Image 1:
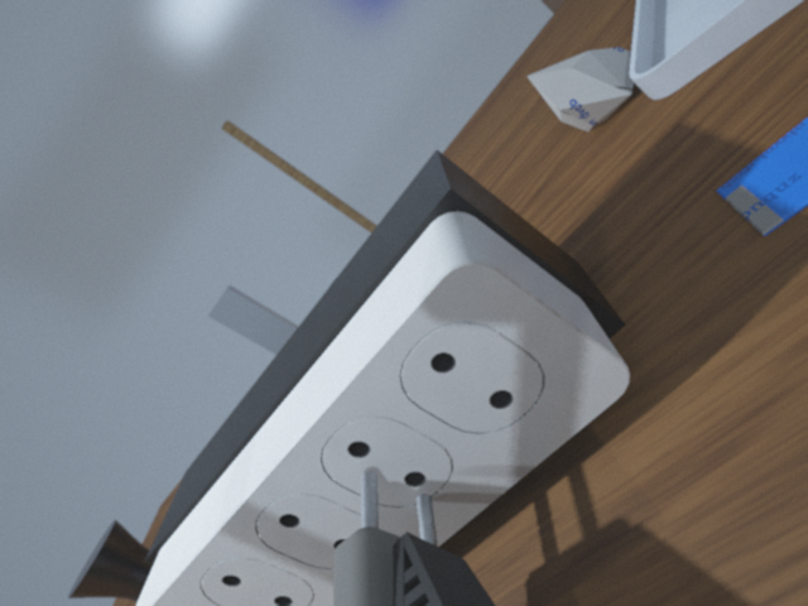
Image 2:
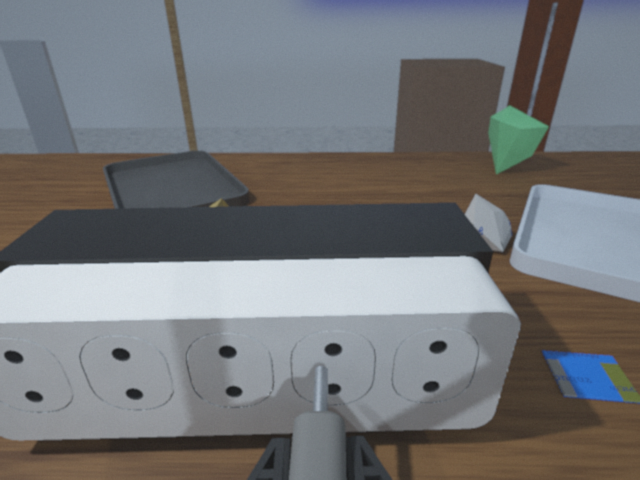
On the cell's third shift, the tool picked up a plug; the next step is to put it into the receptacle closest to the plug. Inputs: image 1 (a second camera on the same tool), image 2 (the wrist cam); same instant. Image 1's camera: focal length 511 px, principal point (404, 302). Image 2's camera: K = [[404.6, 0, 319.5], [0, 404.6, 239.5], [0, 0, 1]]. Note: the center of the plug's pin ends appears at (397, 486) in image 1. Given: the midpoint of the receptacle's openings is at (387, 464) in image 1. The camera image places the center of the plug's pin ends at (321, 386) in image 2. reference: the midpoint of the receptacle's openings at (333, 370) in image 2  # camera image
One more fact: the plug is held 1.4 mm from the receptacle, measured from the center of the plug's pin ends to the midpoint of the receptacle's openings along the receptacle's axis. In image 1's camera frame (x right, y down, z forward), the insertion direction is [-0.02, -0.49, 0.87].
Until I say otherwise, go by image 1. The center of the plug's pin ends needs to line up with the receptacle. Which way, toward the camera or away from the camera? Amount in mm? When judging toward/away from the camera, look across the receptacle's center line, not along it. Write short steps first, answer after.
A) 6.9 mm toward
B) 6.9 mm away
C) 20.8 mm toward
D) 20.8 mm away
Image 1: tip at (397, 486), receptacle at (387, 464)
Image 2: tip at (321, 386), receptacle at (333, 370)
Let g be the gap along the axis, d the offset away from image 1's camera, and s the offset to the right in image 1
s ≈ 2.6 mm
In image 1 it looks 5.7 mm out along the axis: 0.73 g + 0.69 d - 0.01 s = 5.7
In image 2 it looks -4.3 mm across the axis (right is positive): -0.83 d + 0.56 s = -4.3
Solving: g = 1.3 mm, d = 6.9 mm
Final answer: A

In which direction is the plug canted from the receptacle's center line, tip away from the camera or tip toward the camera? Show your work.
If it were straight, the plug would be seen about 49° from end-on
It's seen about 55° from end-on
Its back end leans 55 - 49 = 6° away from the camera, so its tip points toward the camera
Final answer: Toward

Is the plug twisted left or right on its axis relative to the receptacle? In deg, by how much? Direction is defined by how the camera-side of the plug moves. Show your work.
Across its tip, its midline runs from (362, 472) to (429, 499)
Matched to the receptacle, that would run from (362, 472) to (429, 499)
So it's rolled about 0°
Final answer: 0°

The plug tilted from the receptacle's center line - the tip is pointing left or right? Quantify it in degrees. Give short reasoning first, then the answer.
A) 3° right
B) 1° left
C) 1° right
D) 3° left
Tip at (397, 486)
10 mm back along its center line: (399, 519)
If it were straight, that would be at (397, 517)
The difference has a component of 2.0 px right
At about 3.85 px/mm, that's 2.0 / 3.85 = 0.5 mm
Its back end leans asin(0.5 / 10) = 3° that way, so its tip points left
Final answer: D
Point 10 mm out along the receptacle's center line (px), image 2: (334, 393)
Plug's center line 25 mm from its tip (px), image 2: (319, 459)
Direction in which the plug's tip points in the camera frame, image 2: [0.03, -0.58, 0.82]
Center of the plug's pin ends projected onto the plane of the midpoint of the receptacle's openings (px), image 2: (321, 383)
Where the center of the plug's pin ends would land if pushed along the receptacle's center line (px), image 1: (397, 482)

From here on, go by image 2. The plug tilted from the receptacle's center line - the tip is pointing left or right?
Right

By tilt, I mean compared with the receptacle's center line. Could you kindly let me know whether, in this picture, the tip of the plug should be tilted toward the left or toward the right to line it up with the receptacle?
The tip should be tilted toward the left.

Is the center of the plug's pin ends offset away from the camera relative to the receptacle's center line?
Yes

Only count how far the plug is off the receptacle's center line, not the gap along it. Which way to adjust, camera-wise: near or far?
Near.
